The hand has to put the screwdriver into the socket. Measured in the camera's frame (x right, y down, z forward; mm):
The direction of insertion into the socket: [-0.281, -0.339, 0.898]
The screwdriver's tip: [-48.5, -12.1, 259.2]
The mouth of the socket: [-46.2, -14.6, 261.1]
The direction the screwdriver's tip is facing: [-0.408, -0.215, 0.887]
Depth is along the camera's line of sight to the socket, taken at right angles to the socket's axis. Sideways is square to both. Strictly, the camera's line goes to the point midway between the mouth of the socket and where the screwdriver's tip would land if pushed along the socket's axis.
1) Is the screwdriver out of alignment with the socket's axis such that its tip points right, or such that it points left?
left
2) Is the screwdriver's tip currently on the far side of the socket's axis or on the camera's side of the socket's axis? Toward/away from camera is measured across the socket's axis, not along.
far side
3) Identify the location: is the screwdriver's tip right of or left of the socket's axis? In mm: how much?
left, 3.4 mm
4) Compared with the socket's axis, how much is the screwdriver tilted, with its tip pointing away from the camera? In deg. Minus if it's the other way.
+3.9
